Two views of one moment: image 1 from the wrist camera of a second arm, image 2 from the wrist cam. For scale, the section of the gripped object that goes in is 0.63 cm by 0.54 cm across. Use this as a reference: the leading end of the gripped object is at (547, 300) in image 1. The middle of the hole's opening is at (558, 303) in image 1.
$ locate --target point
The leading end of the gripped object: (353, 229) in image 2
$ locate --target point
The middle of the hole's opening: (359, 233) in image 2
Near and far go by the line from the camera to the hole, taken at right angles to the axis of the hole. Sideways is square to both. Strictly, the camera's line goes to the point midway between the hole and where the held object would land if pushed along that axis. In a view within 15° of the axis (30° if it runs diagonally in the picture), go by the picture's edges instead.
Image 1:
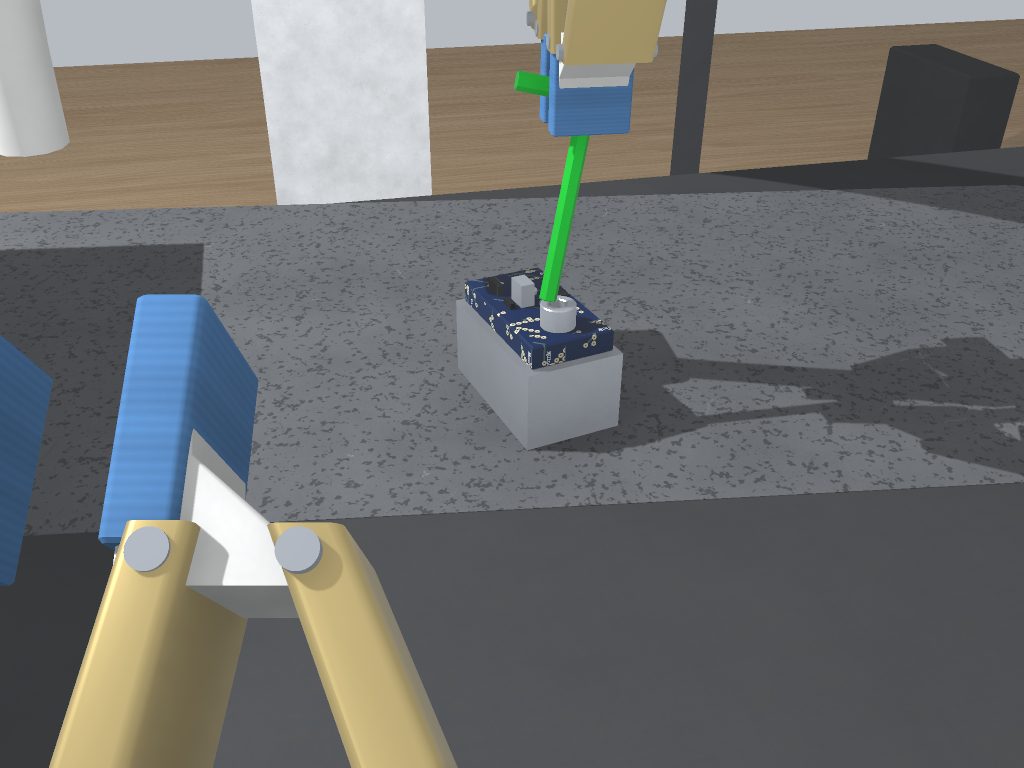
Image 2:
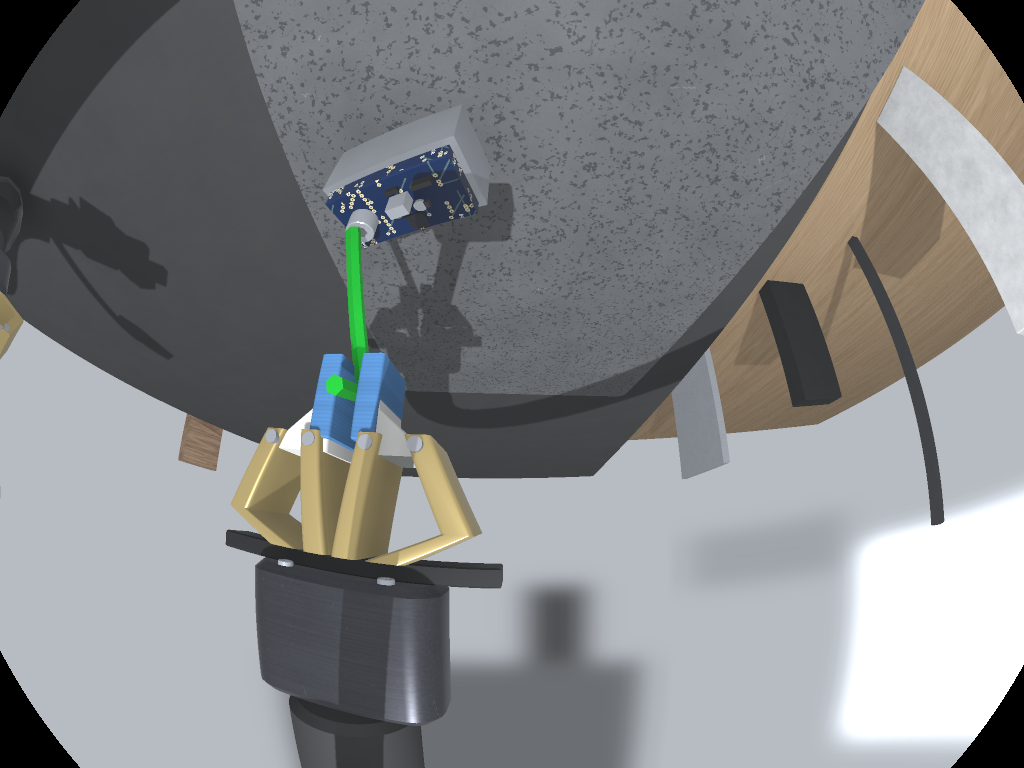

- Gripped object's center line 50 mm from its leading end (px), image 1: (576, 155)
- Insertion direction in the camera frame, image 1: [0.00, 0.85, 0.52]
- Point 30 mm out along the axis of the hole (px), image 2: (341, 289)
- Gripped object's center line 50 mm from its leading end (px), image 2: (359, 342)
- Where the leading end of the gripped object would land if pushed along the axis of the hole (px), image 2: (354, 226)
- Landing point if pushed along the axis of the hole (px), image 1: (547, 305)
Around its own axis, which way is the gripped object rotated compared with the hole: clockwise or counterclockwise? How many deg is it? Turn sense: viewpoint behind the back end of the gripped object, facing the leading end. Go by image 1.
Clockwise, 16°
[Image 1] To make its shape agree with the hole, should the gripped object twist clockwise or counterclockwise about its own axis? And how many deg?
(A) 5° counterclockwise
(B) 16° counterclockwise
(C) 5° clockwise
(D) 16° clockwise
B
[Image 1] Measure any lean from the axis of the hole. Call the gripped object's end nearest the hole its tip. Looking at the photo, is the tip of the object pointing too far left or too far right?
It's pointing too far left.
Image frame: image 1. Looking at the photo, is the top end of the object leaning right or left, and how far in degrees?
Right, 10°
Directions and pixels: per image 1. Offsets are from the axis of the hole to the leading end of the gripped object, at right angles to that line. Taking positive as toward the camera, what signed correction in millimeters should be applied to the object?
-1.7 mm
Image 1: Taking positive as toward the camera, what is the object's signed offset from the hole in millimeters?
+1.7 mm
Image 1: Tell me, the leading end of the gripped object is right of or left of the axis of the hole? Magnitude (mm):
Left, 3.8 mm
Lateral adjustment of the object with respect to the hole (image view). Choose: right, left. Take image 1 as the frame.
Right
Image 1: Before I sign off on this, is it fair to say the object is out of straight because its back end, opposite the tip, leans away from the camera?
Yes
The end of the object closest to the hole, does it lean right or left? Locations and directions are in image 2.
It leans left.
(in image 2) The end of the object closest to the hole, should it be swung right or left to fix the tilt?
It should be swung right.
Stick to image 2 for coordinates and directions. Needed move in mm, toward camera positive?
-2.9 mm
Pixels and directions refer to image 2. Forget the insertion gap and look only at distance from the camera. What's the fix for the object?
Move it away from the camera.
